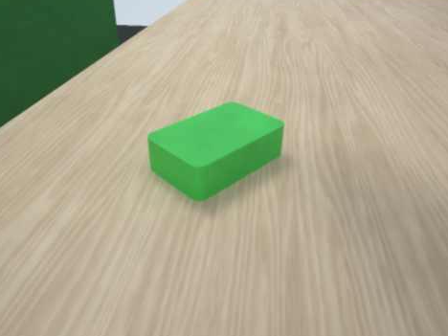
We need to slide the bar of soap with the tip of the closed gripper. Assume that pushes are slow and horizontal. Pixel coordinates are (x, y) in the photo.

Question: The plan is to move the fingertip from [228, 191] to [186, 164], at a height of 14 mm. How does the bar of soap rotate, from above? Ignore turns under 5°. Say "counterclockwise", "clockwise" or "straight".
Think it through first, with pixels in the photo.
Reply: In the photo, it goes mostly left.
The center of mass is at [217, 144].
The push's line passes below the center of mass.
Pushing left, below the center of mass, turns it clockwise.
Answer: clockwise
